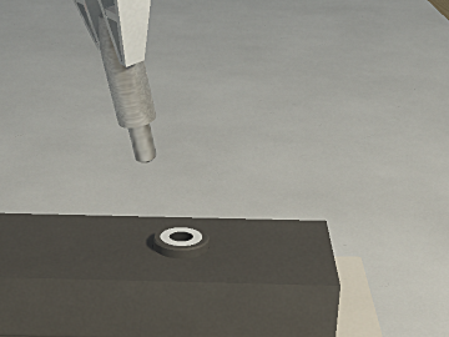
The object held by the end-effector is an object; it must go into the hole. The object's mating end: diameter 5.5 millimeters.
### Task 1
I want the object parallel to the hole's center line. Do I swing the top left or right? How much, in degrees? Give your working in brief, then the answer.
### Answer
Tip at (146, 159)
20 mm back along its center line: (129, 84)
If it were straight, that would be at (146, 80)
The difference has a component of 16.9 px left
At about 4.2 px/mm, that's 16.9 / 4.2 = 4.0 mm
Its top leans asin(4.0 / 20) = 12° that way, so its tip points right
So: 12° right
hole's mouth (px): (181, 236)
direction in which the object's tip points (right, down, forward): [0.19, 0.82, 0.54]
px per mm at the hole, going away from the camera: 1.7
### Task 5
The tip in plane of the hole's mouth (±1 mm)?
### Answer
no
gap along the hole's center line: 21.0 mm
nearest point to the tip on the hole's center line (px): (182, 160)
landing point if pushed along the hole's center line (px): (147, 235)
